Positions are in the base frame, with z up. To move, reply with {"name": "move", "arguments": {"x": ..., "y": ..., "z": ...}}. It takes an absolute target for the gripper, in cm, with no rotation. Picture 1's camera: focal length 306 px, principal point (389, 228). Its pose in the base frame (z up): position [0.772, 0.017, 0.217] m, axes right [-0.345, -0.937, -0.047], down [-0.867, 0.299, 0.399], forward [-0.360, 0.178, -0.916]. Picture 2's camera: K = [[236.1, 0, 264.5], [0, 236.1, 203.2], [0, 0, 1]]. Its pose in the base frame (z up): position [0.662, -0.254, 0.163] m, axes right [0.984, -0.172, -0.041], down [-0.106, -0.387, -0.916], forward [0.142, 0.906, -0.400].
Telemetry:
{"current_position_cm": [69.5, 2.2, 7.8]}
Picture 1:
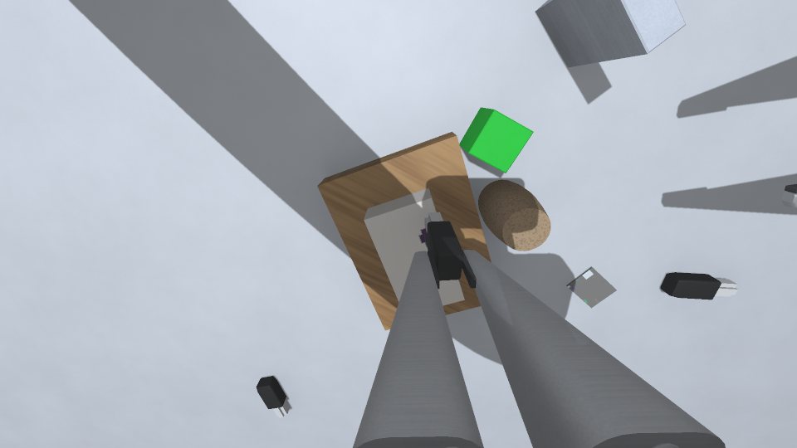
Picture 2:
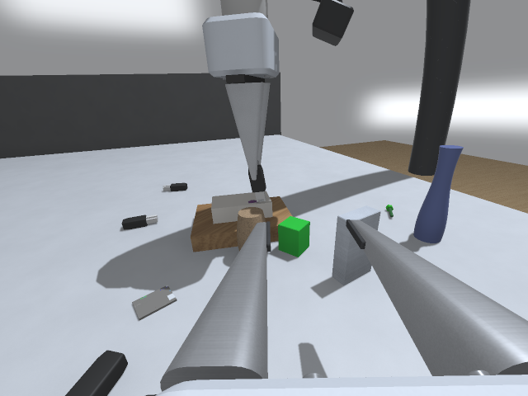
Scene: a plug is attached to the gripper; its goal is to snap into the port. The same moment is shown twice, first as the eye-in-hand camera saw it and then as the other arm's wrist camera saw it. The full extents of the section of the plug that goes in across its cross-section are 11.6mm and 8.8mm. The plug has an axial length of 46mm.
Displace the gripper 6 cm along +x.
{"name": "move", "arguments": {"x": 75.5, "y": 2.2, "z": 7.8}}
